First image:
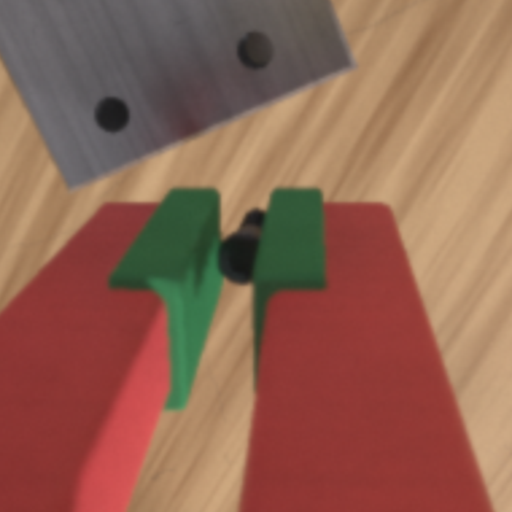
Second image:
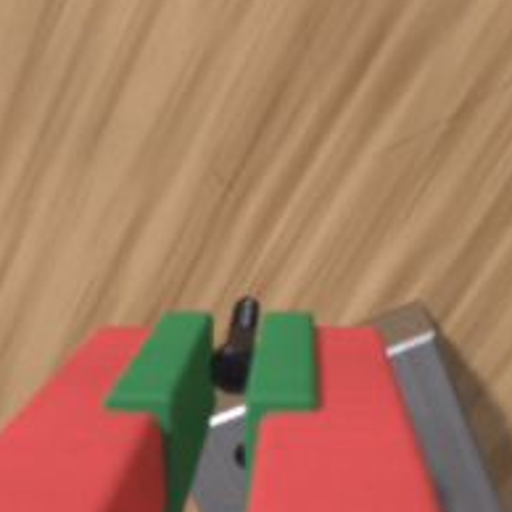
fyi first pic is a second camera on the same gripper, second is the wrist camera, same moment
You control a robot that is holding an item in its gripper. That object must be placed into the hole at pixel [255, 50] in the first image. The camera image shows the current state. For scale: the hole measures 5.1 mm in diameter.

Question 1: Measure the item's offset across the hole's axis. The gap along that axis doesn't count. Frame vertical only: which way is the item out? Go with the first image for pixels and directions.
Toward the bottom
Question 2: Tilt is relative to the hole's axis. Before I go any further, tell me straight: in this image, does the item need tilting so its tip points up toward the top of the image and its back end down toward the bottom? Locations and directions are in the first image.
Yes
